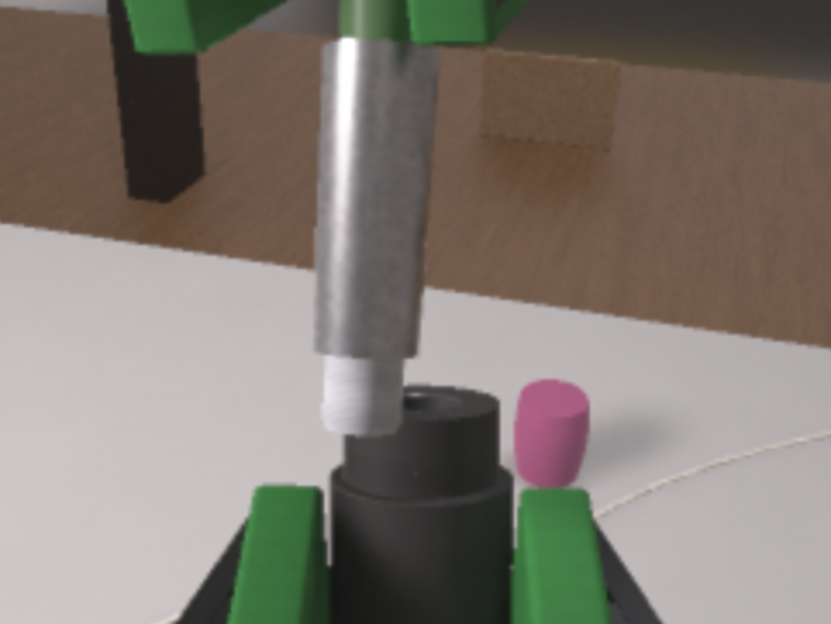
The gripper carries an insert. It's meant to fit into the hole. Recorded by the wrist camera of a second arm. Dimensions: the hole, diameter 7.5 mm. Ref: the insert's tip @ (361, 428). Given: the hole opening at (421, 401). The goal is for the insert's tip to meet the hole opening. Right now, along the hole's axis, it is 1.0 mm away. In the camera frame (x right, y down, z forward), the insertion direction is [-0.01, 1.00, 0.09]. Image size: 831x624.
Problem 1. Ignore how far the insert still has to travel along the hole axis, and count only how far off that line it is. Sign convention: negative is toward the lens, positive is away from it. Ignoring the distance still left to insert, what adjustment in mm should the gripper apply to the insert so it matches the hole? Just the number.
15.4

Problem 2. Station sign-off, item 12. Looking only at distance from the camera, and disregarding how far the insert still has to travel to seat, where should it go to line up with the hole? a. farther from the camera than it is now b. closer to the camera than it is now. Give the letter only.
a

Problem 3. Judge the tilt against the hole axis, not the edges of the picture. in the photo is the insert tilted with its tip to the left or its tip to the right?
left

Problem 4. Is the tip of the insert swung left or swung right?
It's swung left.

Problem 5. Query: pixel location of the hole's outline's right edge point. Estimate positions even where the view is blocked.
(458, 401)

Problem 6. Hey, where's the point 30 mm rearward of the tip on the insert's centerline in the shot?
(380, 79)

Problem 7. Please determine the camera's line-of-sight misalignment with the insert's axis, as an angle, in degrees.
80 degrees

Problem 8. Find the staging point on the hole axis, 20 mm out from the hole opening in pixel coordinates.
(423, 203)

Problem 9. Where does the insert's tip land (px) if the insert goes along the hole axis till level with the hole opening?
(361, 440)
